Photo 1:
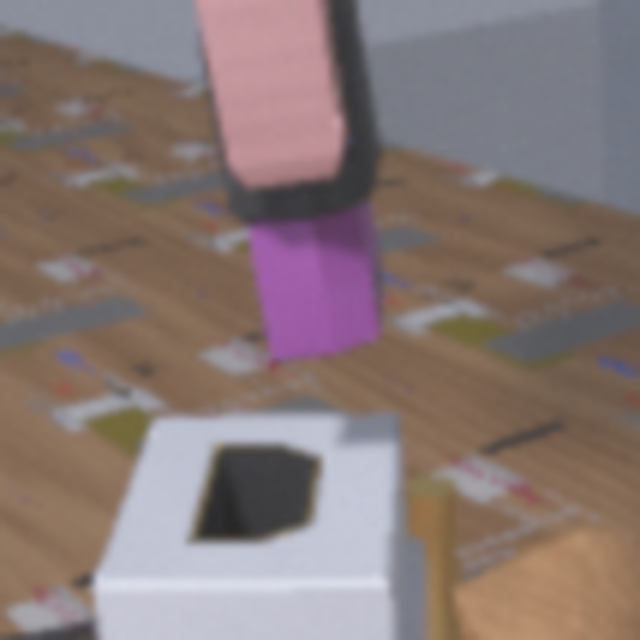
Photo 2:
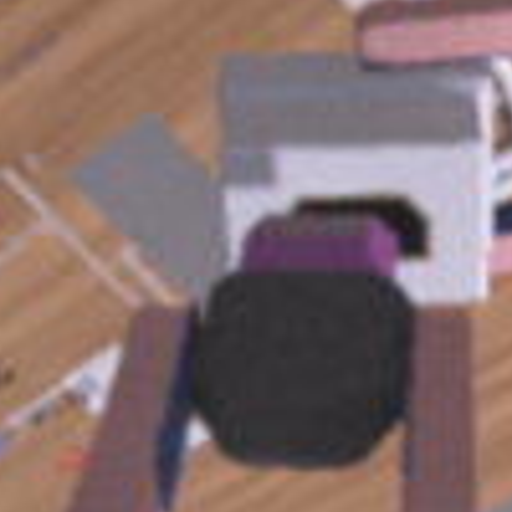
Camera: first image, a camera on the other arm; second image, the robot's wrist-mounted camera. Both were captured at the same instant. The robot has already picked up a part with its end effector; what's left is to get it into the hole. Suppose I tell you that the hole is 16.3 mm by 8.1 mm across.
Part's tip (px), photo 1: (333, 321)
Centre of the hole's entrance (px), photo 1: (259, 491)
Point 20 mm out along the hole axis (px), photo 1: (241, 249)
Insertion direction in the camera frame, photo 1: [0.05, 0.98, 0.18]
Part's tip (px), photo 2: (319, 241)
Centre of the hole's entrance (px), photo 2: (354, 229)
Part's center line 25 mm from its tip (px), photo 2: (296, 408)
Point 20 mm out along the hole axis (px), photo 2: (350, 329)
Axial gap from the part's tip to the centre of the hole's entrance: 13 mm
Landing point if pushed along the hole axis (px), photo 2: (324, 181)
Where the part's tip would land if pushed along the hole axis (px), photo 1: (342, 472)

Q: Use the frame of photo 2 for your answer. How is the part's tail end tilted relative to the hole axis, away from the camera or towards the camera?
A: Away

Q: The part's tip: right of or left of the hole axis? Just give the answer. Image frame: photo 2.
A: Left

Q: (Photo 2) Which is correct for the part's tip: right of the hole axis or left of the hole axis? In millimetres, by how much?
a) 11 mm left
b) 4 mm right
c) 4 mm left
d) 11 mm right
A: c

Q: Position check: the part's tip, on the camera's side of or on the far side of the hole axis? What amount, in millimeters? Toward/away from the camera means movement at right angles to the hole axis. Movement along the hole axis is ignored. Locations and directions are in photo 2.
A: Camera's side, 6 mm

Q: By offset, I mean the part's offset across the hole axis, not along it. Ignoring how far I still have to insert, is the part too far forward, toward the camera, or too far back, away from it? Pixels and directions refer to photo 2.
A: It's too far forward.
